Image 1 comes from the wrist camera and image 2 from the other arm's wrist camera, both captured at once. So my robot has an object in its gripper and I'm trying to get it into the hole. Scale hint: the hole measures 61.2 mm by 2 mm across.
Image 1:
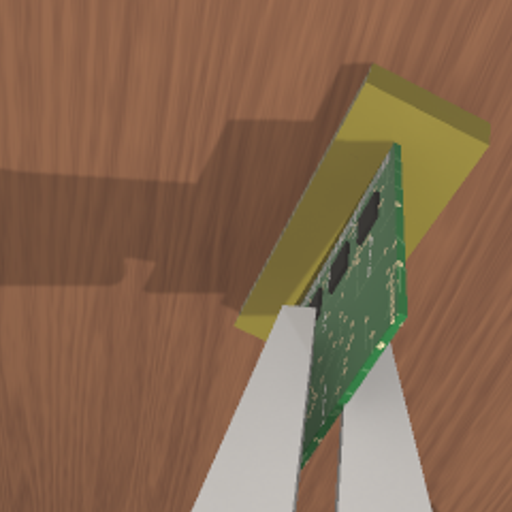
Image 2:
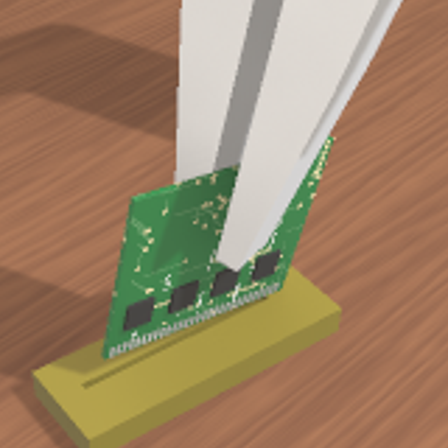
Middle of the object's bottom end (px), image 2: (196, 321)
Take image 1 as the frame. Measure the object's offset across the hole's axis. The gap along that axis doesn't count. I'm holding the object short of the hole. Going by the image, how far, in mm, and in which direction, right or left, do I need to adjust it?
1 mm, left
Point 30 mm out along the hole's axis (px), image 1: (300, 345)
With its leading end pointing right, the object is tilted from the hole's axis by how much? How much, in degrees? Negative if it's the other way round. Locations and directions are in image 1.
-7.6
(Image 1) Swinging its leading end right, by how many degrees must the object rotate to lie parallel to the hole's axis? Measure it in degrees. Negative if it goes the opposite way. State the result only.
7.6
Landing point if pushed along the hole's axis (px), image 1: (340, 238)
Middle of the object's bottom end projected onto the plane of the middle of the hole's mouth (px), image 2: (195, 331)
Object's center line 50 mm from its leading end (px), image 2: (235, 176)
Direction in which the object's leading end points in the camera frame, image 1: [0.05, -0.56, 0.83]
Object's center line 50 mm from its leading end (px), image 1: (322, 420)
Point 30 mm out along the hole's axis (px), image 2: (181, 255)
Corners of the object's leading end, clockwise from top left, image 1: (391, 145), (398, 148), (292, 333), (286, 331)
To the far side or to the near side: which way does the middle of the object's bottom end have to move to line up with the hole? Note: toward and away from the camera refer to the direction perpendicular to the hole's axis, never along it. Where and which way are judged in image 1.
Far side
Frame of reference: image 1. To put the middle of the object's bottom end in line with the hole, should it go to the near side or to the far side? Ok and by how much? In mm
Far side, 5 mm
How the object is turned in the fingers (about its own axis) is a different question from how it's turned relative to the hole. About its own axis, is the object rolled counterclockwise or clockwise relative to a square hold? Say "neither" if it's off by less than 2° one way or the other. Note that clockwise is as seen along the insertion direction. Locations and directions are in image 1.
Clockwise
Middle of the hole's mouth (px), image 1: (331, 253)
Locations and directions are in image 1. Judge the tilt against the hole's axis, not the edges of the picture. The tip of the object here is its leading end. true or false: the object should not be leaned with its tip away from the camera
true
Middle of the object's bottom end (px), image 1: (337, 248)
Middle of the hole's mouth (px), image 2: (179, 339)
